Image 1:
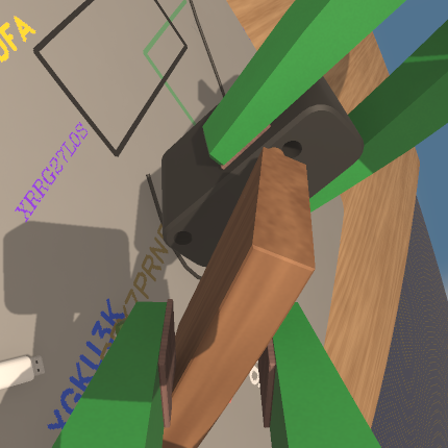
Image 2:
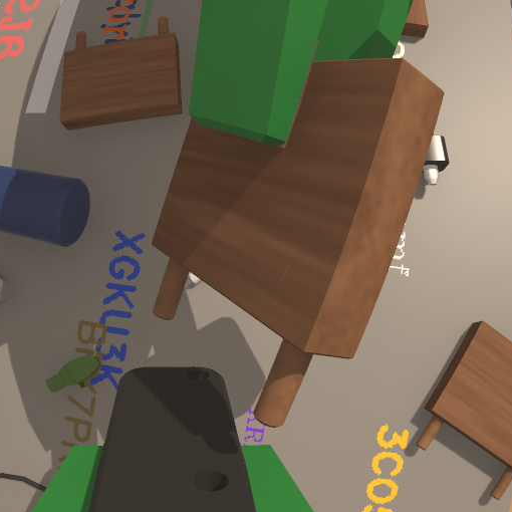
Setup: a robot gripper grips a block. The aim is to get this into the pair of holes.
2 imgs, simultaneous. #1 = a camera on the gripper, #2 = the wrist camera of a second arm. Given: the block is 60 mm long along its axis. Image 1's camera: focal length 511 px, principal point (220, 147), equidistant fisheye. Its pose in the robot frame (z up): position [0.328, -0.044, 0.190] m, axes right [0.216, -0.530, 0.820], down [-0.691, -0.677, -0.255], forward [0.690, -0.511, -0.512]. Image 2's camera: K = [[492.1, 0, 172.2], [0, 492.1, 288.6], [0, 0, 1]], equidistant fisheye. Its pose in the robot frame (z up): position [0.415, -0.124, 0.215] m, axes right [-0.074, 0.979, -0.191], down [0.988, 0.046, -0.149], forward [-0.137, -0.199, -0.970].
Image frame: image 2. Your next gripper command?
Swing the block's rear end 17.7 deg to the left, pivoting on its leading end. Turn it 24.2 deg clockwise, as seen from its rear end. Then guide it straight in.
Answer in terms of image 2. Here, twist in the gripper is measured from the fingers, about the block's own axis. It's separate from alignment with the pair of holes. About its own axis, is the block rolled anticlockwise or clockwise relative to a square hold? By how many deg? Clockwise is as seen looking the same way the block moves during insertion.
Clockwise, 21.4 deg
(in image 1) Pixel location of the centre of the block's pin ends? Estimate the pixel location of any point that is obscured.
(240, 224)
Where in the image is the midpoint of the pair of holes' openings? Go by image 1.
(234, 196)
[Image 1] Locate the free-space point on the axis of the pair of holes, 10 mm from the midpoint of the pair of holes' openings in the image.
(239, 217)
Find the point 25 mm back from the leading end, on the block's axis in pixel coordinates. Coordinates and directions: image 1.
(232, 273)
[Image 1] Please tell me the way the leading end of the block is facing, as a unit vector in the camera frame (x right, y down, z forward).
[0.12, -0.35, 0.93]
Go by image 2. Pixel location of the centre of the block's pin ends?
(205, 359)
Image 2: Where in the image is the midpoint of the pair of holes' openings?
(203, 417)
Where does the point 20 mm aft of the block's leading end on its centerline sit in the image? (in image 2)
(238, 268)
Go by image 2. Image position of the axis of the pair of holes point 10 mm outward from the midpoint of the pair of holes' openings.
(204, 375)
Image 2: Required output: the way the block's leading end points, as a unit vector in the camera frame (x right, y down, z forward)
[-0.30, 0.93, 0.22]
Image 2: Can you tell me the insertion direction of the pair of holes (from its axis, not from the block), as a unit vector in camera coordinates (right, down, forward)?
[0.00, 0.97, 0.23]
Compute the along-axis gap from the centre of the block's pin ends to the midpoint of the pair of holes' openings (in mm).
14 mm
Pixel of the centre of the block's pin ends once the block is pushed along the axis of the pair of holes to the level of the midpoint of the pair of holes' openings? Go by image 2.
(204, 418)
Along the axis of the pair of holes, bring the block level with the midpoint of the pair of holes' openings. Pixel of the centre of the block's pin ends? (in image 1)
(235, 195)
